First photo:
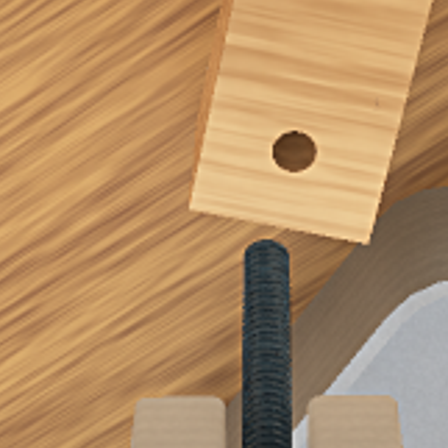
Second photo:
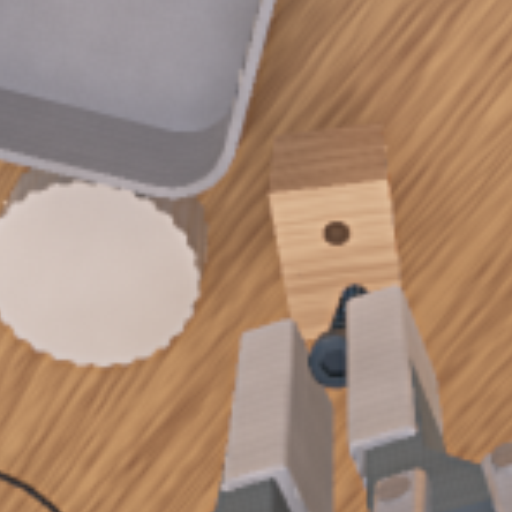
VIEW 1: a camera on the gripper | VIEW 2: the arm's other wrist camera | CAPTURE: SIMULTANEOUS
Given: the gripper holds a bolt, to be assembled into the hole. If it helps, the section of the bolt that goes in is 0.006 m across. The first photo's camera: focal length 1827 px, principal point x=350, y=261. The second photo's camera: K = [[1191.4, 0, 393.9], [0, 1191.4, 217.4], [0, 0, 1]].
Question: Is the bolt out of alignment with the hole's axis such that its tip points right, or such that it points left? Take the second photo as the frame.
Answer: Right
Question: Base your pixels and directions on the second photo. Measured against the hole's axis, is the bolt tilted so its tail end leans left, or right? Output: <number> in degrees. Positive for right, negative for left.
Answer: -5.2
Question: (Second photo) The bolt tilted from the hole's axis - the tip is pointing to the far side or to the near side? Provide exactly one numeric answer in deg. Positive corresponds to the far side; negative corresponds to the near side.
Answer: +16.1
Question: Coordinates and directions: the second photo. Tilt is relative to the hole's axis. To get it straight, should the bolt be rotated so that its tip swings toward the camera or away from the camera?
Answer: Toward the camera
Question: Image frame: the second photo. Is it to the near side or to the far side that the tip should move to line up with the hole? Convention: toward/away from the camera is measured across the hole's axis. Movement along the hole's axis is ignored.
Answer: Far side
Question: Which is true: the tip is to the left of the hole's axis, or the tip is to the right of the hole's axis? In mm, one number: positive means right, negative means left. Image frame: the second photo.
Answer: +3.6
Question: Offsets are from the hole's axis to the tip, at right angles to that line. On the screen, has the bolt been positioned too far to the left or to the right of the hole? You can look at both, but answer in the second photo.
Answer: It has been positioned too far to the right.
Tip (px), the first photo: x=266, y=254
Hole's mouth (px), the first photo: x=294, y=151
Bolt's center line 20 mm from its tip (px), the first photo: x=266, y=369
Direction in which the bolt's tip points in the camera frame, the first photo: [-0.04, -0.69, 0.73]
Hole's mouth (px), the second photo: x=336, y=233
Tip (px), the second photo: x=355, y=297
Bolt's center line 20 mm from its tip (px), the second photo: x=346, y=325
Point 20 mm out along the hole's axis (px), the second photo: x=337, y=277
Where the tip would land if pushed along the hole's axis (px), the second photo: x=352, y=225
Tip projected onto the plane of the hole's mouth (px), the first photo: x=265, y=157
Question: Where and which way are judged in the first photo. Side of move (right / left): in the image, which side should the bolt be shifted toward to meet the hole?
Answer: Right
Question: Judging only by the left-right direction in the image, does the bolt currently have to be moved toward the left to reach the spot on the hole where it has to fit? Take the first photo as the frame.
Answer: No
